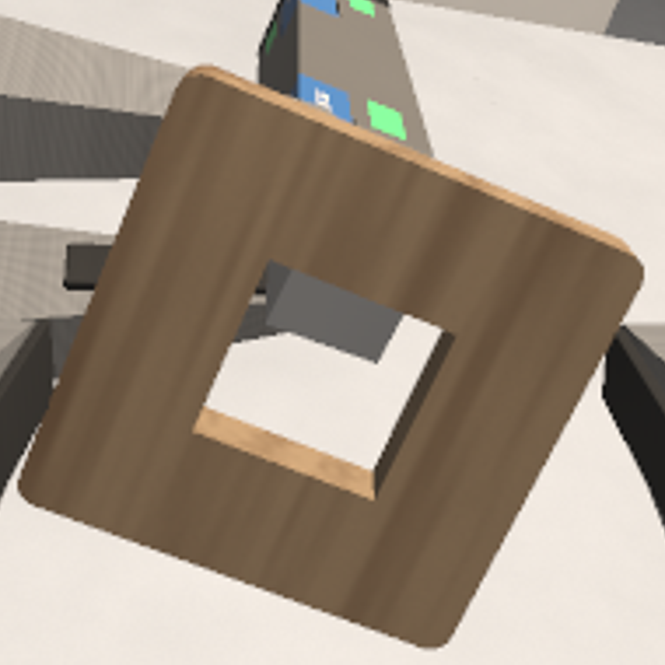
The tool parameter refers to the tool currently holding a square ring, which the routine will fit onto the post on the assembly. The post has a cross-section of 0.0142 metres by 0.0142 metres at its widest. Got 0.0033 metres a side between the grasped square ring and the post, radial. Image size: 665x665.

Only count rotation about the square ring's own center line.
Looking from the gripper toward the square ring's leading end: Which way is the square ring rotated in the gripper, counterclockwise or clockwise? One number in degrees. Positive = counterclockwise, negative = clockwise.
-23
